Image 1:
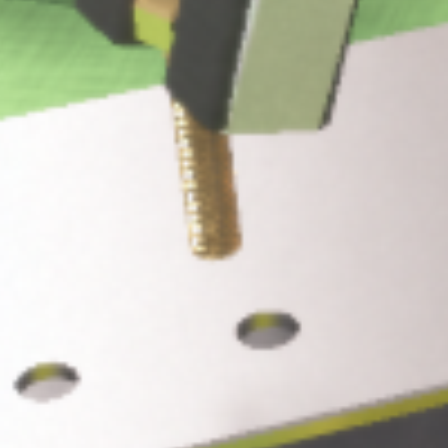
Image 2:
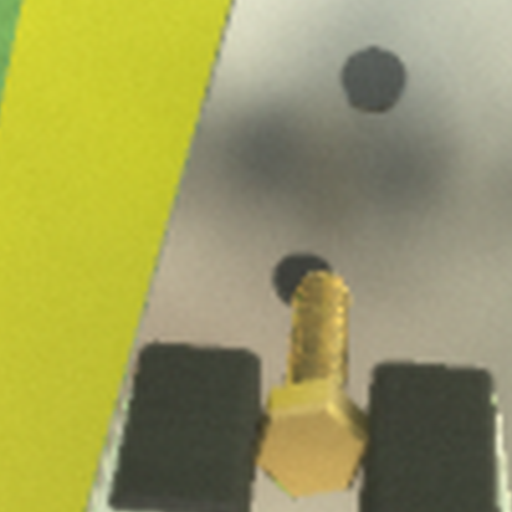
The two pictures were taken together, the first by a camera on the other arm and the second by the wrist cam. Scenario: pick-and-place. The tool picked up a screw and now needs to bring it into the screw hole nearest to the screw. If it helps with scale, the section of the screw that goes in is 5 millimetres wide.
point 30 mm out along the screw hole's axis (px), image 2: (284,447)
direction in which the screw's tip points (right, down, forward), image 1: [0.09, 0.74, 0.66]
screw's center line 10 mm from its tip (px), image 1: (204,152)
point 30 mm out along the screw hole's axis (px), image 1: (236,45)
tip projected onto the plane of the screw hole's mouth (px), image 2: (326,252)

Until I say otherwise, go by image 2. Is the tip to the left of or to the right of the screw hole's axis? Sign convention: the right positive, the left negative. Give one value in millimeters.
+1.9

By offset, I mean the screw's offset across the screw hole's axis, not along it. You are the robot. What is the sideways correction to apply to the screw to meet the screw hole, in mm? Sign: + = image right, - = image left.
-1.9 mm

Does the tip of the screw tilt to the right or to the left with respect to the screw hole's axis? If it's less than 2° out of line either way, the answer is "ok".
ok
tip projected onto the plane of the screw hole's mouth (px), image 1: (226,331)
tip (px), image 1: (216,246)
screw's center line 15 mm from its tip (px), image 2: (316,378)
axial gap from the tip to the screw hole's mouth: 9.6 mm
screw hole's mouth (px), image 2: (303,280)

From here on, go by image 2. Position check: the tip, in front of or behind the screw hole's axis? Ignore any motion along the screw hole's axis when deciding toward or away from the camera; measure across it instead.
in front
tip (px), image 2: (322,295)
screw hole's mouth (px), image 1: (267,329)
